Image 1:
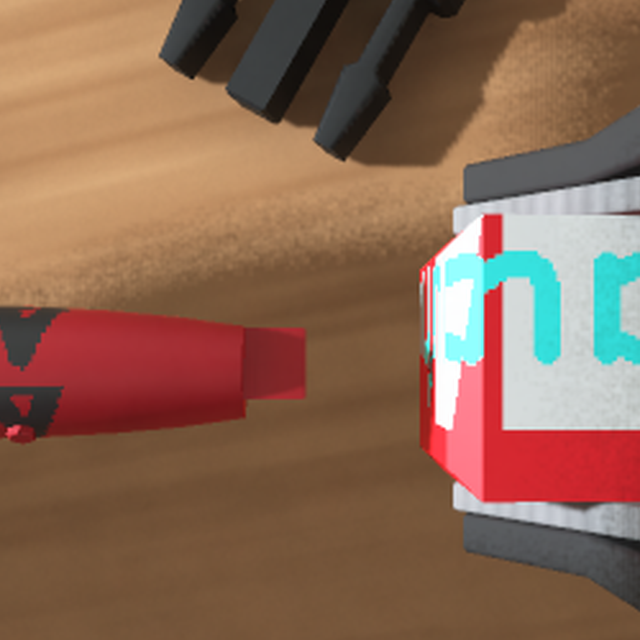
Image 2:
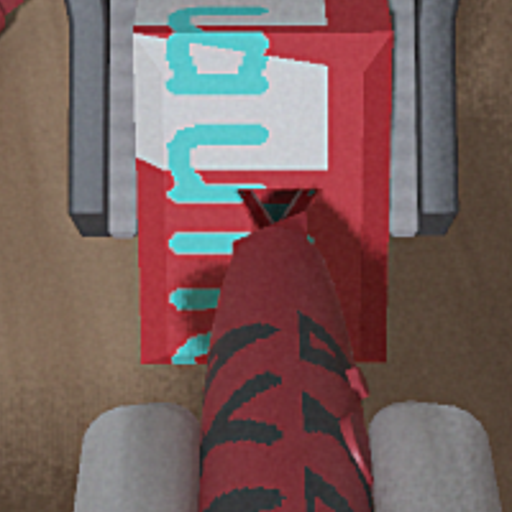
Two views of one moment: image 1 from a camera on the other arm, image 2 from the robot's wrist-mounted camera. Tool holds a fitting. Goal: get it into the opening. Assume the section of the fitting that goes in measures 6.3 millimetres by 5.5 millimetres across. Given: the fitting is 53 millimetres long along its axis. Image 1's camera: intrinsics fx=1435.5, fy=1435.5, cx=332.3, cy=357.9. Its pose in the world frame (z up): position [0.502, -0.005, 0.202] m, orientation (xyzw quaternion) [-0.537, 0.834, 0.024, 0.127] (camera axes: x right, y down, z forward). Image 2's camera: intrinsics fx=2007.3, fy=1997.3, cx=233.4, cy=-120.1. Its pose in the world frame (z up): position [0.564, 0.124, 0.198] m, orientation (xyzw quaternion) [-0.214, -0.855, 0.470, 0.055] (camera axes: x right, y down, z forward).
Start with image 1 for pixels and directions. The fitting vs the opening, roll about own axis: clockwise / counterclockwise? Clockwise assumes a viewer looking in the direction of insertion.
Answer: counterclockwise
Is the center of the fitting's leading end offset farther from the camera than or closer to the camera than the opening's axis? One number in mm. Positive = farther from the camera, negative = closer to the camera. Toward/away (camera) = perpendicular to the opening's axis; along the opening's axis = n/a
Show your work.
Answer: Image 1: leading end at (306, 372), opening at (431, 371)
Image 2: leading end at (278, 243), opening at (276, 212)
Let g be the gap along the axis, d the offset away from image 1's camera, and s the offset downward in image 1
s ≈ 0.0 mm
In image 1 it looks 10.2 mm out along the axis: 1.0 g + 0.08 d = 10.2
In image 2 it looks 2.4 mm out along the axis: 0.48 g + 0.88 d + 0.01 s = 2.4
Solving: g = 10.4 mm, d = -3.0 mm
=> -3.0
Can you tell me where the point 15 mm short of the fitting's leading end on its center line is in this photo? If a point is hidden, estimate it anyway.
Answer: (121, 372)
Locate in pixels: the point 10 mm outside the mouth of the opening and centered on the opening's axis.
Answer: (312, 371)
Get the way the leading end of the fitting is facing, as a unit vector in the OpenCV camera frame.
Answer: [1.00, 0.00, 0.01]
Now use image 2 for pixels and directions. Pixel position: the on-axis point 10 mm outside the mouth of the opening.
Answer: (278, 274)
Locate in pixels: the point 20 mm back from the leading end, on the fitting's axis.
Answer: (282, 390)
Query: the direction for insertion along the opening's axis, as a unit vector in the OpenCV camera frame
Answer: [0.01, -0.33, 0.95]
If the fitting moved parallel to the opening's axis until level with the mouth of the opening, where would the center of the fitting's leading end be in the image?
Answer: (277, 179)
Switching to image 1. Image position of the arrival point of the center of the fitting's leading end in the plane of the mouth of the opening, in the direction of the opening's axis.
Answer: (435, 372)
